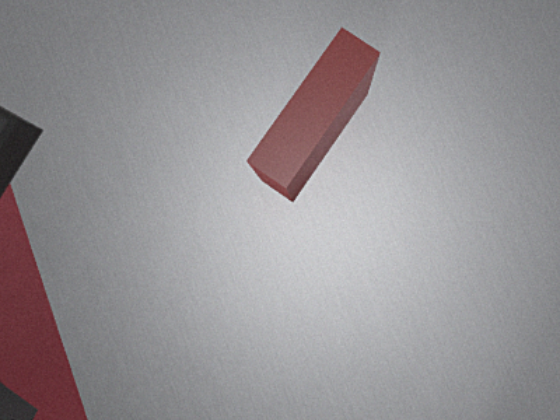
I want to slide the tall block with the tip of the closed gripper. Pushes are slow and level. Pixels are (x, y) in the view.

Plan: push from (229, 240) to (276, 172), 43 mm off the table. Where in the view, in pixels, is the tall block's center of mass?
(314, 123)

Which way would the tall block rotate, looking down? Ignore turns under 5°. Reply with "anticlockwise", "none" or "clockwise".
none
